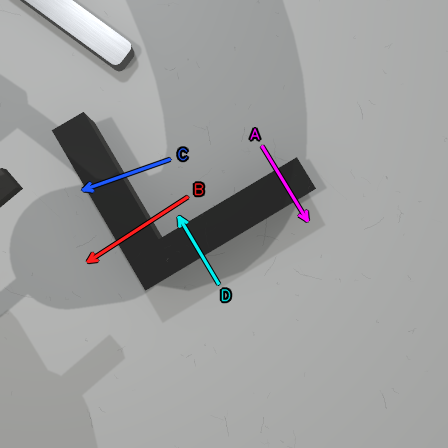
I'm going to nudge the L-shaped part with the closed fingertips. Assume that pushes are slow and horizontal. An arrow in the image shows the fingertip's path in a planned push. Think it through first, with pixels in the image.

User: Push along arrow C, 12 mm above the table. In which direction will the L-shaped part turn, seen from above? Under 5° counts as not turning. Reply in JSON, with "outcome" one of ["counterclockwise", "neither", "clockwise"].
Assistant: Center of mass: [173, 208]
Path: [169, 159] to [83, 189]
Looking along the push, its line passes 28 mm right of the center of mass.
Pushing on the right turns it counterclockwise.
Answer: {"outcome": "counterclockwise"}
